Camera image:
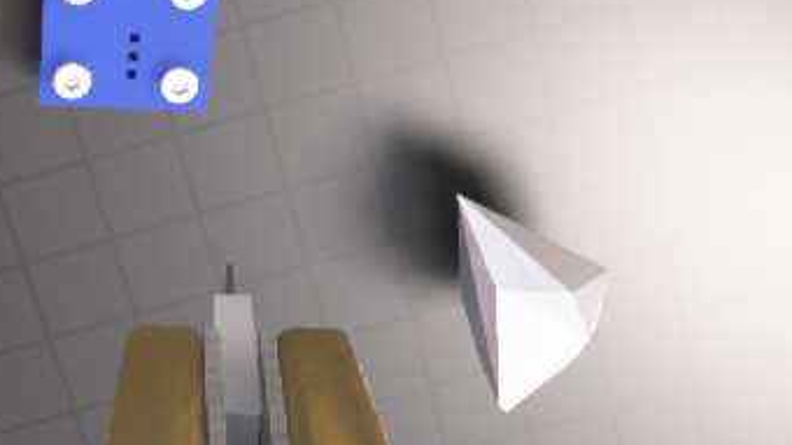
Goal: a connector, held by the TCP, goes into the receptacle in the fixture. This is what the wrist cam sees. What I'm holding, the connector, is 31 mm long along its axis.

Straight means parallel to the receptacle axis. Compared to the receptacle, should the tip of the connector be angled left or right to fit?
Left.
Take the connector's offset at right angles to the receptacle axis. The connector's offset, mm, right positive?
6 mm
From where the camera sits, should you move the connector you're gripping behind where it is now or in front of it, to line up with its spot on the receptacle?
In front
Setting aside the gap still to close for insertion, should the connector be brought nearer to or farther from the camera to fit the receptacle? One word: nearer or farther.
nearer
